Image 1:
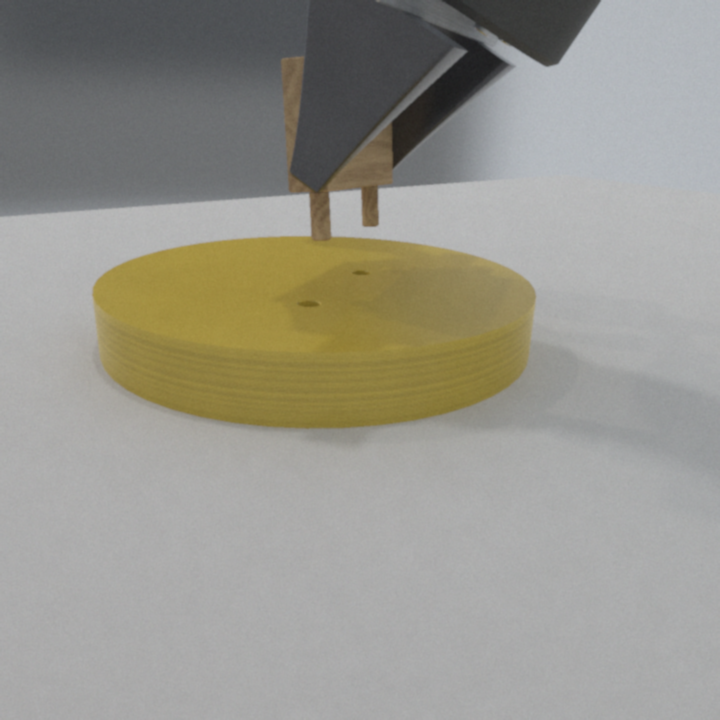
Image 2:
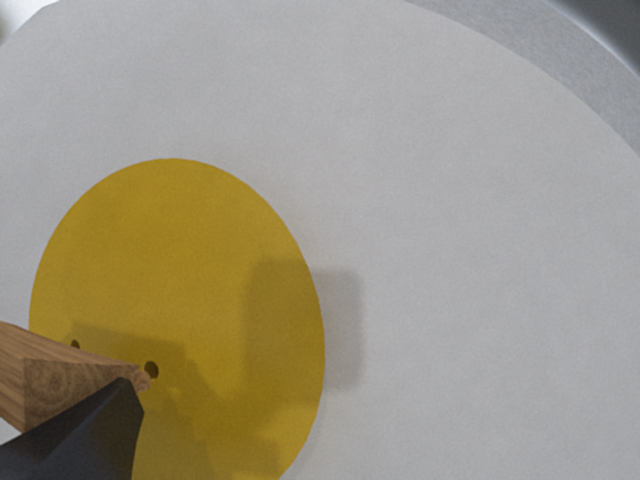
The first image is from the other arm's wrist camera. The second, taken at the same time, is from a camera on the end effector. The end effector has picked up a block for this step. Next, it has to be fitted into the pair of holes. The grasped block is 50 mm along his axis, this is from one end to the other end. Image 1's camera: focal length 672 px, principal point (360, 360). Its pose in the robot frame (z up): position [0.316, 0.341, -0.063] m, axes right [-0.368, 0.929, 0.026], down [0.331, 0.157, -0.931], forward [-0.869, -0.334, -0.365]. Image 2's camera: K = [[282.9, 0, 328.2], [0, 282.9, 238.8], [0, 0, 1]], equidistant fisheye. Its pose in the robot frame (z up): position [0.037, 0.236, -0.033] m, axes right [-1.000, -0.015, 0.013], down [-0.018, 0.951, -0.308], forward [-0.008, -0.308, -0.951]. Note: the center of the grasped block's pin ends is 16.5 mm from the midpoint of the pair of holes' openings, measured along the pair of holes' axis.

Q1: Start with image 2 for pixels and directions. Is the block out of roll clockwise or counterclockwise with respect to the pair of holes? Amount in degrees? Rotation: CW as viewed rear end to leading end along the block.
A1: 1° counterclockwise
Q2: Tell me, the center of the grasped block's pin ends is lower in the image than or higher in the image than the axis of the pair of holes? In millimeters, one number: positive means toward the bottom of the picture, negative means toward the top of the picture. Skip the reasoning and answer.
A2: 2.3
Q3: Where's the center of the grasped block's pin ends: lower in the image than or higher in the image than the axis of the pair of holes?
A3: Lower
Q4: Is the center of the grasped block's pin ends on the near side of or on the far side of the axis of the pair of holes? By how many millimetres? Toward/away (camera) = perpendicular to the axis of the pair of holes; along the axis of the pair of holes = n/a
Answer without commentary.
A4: 7.4 mm to the near side
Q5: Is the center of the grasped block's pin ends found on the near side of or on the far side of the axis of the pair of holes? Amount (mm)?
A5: 7.4 mm to the near side
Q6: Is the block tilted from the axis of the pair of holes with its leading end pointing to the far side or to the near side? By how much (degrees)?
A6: 5° to the far side
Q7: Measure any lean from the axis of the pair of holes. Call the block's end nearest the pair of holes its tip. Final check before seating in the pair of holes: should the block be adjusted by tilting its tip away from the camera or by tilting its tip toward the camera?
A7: It should be adjusted by tilting its tip 5° toward the camera.
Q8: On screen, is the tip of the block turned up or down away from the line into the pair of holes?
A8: down
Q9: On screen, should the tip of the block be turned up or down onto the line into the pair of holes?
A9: up
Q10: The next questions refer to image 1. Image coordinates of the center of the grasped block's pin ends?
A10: (348, 232)
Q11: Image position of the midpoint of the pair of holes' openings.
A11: (337, 286)
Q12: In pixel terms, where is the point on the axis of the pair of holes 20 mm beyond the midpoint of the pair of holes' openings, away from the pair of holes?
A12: (338, 225)
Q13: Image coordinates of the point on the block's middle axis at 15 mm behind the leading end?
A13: (346, 185)
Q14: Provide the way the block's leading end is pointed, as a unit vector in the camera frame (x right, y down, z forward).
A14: [0.03, 0.96, 0.28]
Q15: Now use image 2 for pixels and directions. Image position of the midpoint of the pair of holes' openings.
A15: (108, 358)
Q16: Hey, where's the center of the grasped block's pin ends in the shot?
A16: (92, 366)
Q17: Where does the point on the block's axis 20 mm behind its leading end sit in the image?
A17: (49, 363)
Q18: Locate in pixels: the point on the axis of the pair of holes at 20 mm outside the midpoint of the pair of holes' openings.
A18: (71, 360)
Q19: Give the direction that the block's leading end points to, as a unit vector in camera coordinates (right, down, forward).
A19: [-0.08, 0.39, 0.92]
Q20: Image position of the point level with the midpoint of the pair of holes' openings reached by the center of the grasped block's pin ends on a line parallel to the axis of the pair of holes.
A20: (122, 363)
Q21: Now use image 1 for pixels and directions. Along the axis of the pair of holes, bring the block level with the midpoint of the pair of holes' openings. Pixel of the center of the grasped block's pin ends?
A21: (347, 281)
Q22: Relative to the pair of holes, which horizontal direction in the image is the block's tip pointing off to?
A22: Right
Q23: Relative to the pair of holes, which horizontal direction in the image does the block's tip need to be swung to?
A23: Left
